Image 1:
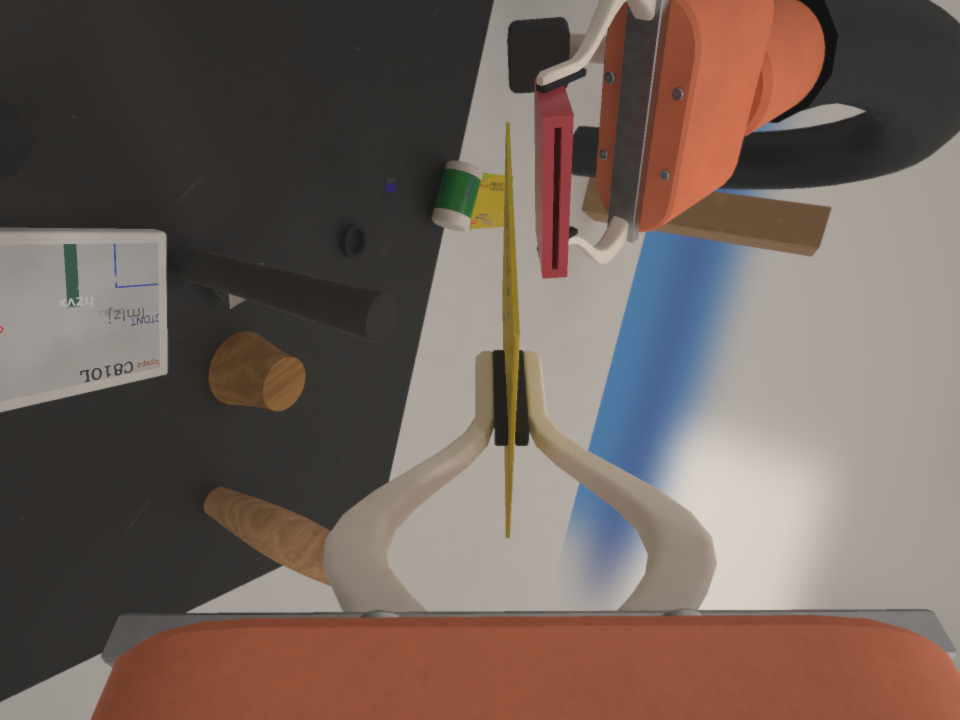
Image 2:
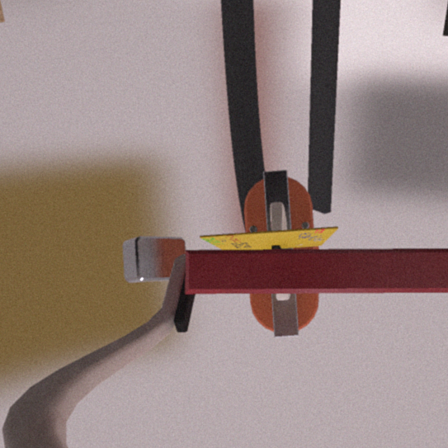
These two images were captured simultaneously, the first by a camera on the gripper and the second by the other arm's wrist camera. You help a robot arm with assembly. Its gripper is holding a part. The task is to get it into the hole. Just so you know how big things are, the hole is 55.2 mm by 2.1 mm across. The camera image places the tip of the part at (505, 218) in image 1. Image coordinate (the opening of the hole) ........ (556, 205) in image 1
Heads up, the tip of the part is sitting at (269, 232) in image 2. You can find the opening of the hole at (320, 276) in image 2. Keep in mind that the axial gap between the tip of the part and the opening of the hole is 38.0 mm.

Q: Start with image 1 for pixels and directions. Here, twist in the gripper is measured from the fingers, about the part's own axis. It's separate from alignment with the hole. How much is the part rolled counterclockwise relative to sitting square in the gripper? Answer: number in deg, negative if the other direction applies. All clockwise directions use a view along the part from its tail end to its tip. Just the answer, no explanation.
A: 0

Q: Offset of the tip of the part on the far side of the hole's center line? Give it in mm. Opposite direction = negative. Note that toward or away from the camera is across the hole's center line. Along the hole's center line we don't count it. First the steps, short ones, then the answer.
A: Tip at (505, 218), hole at (556, 205)
Gap along the axis ≈ 38.0 mm
Pushed straight in, it lands at (501, 160)
Its miss has a component of 54.1 px toward the camera
Scale that way ≈ 2.68 px/mm
Offset = 54.1 / 2.68 = 20.2 mm
=> -20.2

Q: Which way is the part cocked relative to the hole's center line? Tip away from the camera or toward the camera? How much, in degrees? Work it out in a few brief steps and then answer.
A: If it were straight, the part would be seen about 30° from end-on
It's seen about 28° from end-on
Its tail end leans 30 - 28 = 2° toward the camera, so its tip points away from the camera
=> Away, 2 degrees

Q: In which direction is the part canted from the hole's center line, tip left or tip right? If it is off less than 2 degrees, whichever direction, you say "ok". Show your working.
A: Tip at (505, 218)
50 mm back along its center line: (508, 326)
If it were straight, that would be at (513, 333)
The difference has a component of 3.4 px left
At about 4.48 px/mm, that's 3.4 / 4.48 = 0.8 mm
Its tail end leans asin(0.8 / 50) = 1° that way, so its tip points right
=> ok

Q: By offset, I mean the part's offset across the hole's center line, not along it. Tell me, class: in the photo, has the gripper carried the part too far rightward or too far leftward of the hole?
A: It has carried it too far leftward.

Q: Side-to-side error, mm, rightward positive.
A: -16.4 mm

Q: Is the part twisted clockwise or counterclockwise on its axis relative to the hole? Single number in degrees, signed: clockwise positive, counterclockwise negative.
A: +4
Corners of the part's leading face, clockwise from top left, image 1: (505, 127), (509, 127), (505, 292), (502, 292)
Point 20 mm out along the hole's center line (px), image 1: (562, 235)
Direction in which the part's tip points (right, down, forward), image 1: [0.02, -0.67, 0.74]
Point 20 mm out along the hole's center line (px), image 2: (318, 278)
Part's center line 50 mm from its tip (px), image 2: (272, 242)
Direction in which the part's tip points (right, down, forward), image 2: [0.03, -0.04, -1.00]
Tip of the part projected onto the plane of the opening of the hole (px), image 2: (260, 216)

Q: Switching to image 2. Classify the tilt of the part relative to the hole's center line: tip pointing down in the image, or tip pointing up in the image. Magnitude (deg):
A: Down, 1 degree

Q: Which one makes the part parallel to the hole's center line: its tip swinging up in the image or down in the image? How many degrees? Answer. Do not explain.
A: Up, 1 degree

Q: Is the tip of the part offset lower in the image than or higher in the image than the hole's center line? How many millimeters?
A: Higher, 18.5 mm

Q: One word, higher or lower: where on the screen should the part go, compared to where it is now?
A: lower

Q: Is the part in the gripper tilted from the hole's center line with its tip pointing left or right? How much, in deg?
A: Right, 2 degrees
